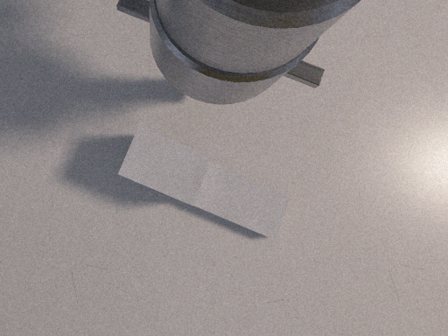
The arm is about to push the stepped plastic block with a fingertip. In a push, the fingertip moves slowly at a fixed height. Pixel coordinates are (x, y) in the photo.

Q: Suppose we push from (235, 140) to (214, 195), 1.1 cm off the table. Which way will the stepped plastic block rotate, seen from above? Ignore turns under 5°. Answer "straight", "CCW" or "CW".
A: CW
